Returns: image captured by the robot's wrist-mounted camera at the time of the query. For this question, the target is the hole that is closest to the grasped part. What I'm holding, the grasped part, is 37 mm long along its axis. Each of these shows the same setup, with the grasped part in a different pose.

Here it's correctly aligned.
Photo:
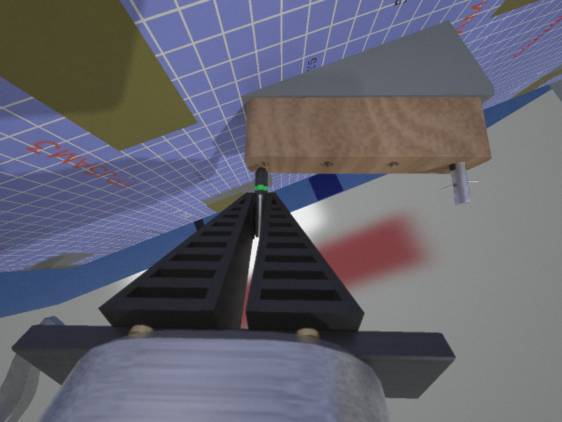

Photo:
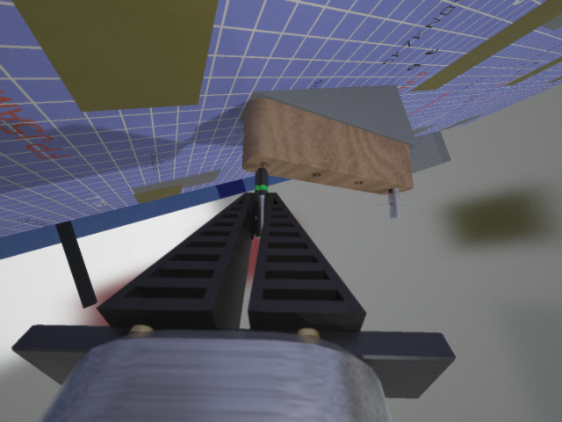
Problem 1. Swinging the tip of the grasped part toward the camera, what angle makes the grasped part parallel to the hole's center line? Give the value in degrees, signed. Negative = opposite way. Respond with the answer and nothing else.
0

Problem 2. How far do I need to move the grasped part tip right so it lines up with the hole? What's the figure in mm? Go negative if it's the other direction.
0

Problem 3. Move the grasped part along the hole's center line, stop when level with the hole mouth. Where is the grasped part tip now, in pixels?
[261, 164]
